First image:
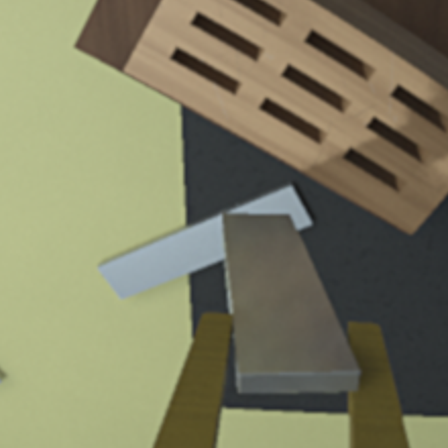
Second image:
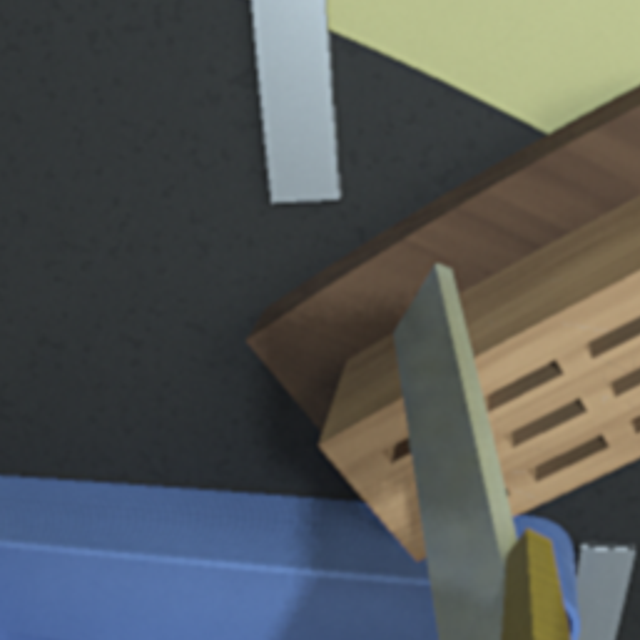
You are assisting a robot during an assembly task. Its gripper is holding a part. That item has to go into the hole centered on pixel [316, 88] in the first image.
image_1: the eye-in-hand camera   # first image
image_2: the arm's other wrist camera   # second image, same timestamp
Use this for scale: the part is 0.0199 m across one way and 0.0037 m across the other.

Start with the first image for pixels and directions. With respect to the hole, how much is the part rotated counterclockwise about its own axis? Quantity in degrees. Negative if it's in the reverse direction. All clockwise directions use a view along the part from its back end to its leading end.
29
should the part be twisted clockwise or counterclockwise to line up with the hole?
clockwise
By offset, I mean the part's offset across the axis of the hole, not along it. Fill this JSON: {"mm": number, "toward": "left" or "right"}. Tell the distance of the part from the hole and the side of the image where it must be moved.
{"mm": 15, "toward": "right"}
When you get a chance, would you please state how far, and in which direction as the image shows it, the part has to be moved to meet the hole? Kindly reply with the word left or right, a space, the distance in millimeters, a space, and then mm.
right 15 mm
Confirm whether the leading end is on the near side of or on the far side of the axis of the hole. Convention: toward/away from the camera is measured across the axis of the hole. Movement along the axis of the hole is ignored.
far side
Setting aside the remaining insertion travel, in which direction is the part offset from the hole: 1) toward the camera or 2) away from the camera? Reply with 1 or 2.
2
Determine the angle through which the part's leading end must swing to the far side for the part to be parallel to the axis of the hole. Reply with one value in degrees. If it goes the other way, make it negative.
-16
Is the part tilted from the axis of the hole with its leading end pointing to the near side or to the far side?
far side
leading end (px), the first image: (255, 219)
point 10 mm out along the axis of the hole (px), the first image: (317, 102)
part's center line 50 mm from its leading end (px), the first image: (272, 281)
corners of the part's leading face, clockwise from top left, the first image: (221, 213), (289, 213), (289, 225), (221, 225)
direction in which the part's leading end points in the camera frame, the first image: [-0.07, -0.36, 0.93]
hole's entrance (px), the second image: (545, 423)
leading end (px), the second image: (421, 301)
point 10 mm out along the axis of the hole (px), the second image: (547, 446)
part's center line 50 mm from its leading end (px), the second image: (454, 473)
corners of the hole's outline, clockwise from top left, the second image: (503, 435), (579, 397), (587, 411), (512, 448)
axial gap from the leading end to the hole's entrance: 4 mm
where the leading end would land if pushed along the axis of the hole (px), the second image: (422, 294)
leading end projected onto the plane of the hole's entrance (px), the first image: (256, 212)
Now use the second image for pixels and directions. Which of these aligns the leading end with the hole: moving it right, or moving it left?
right
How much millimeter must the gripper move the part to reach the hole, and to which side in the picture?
28 mm to the right
